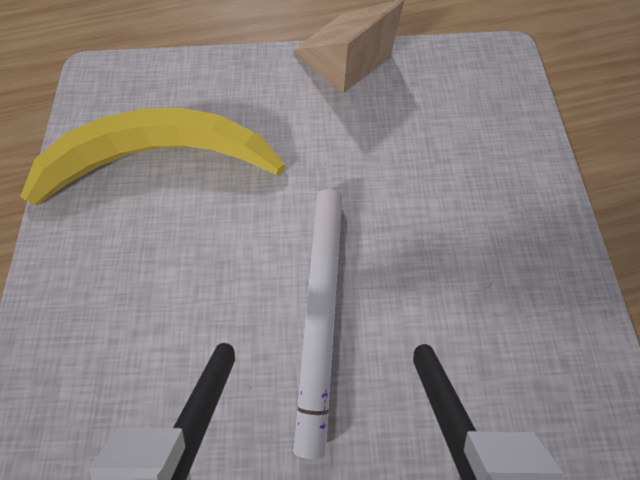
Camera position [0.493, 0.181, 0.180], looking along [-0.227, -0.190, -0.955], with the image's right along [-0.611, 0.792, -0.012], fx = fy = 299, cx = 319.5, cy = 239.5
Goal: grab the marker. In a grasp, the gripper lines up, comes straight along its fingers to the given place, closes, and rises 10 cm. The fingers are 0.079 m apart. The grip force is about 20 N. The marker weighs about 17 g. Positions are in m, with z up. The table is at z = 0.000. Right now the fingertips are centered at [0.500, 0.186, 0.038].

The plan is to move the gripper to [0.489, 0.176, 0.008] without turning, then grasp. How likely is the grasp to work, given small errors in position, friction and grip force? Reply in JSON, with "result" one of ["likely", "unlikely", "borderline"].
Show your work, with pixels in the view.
Open fingertips: [251, 321] and [393, 322]
Their height above the table: 0.008 m
Way in: clear.
The fingers overlap it by 0.014 m from their tips.
Width at the pads: 0.015 m
Once gripped, the pads press on it about 5° from head-on.
Weight: about 17 g
Center of mass: [320, 307]
The pads can hold that.
Answer: {"result": "likely"}
